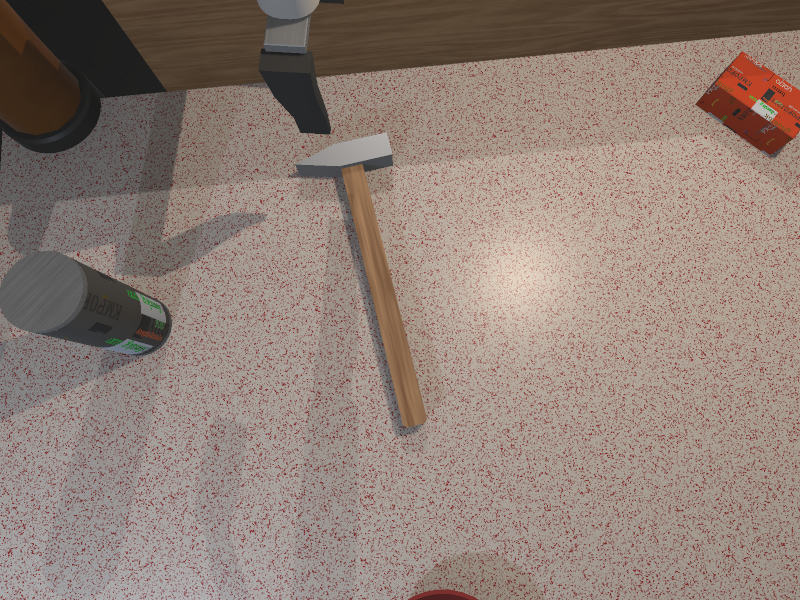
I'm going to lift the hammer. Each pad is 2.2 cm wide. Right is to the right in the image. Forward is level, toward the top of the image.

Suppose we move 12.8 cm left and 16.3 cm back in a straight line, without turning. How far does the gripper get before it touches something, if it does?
All the way
